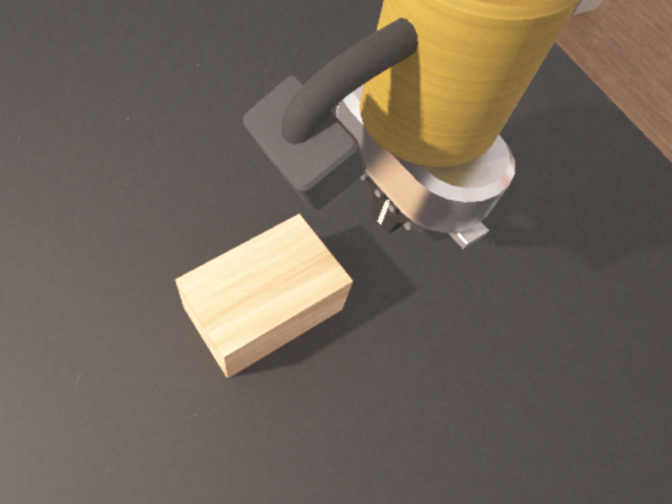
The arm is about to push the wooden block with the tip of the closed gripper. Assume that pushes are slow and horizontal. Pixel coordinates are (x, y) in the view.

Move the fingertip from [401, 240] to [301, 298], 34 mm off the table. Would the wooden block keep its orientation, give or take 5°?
No
